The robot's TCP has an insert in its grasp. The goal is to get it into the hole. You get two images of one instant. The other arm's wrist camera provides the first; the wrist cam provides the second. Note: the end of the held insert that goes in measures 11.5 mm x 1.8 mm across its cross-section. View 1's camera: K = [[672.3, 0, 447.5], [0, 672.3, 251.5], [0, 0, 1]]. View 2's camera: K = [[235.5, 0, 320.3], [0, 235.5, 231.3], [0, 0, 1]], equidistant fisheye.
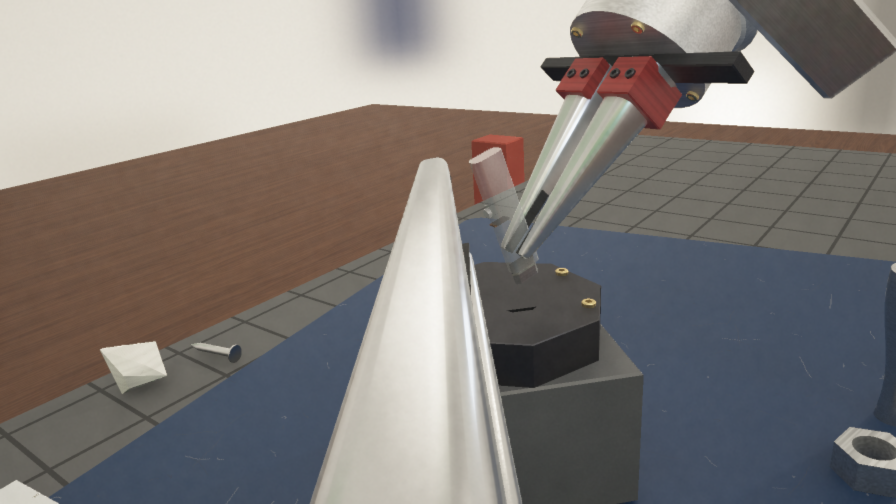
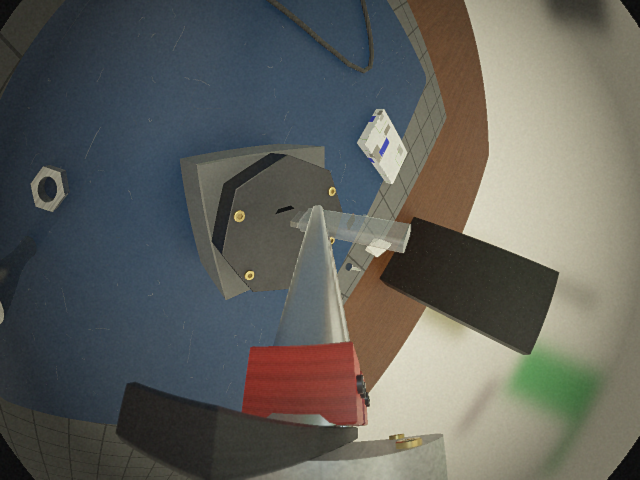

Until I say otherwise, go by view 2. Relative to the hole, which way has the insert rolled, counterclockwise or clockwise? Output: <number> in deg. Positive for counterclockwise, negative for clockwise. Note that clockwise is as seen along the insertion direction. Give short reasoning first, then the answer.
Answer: Across its tip, its midline runs from (289, 224) to (301, 210)
Matched to the hole, that would run from (288, 220) to (301, 214)
So it's rolled about 21° counterclockwise
So: +21
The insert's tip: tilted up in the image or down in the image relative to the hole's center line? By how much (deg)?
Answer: Down, 12°
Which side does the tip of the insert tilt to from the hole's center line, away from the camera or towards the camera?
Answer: Towards
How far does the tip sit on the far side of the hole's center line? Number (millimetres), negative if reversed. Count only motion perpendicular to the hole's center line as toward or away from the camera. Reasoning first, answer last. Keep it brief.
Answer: View 2: tip at (295, 217), hole at (284, 209)
View 1: tip at (528, 278), hole at (522, 309)
Let g be the gap along the axis, d the offset away from view 2's camera, and s the offset downward in view 2
s ≈ 1.6 mm
In view 2 it looks 6.3 mm out along the axis: 0.61 g + 0.8 d - 0.01 s = 6.3
In view 1 it looks 12.5 mm out along the axis: 0.9 g + 0.15 d + 0.41 s = 12.5
Solving: g = 13.6 mm, d = -2.5 mm
So: -2.5
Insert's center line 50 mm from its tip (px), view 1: (488, 165)
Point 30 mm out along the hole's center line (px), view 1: (520, 240)
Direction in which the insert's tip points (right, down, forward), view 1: [0.34, 0.84, 0.42]
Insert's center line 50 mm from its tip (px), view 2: (397, 236)
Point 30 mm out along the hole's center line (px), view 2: (322, 225)
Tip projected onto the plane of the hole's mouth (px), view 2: (280, 210)
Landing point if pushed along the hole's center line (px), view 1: (529, 308)
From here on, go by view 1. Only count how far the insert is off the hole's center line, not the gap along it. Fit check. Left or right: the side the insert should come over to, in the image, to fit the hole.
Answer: Left
